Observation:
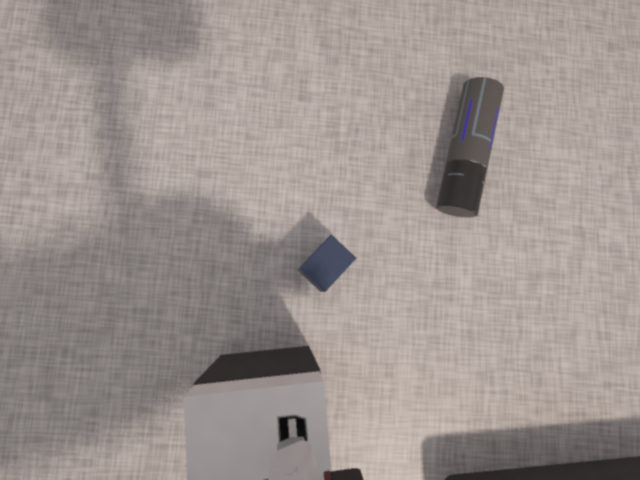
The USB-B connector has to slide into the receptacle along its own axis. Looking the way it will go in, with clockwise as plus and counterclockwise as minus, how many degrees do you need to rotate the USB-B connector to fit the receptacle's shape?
+16°
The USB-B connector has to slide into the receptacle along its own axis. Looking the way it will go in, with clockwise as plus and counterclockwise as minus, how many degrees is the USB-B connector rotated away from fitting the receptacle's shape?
-16°
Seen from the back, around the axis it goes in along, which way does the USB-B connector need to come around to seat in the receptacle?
Clockwise
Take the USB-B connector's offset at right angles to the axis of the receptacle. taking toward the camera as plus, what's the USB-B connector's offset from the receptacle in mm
-2.8 mm
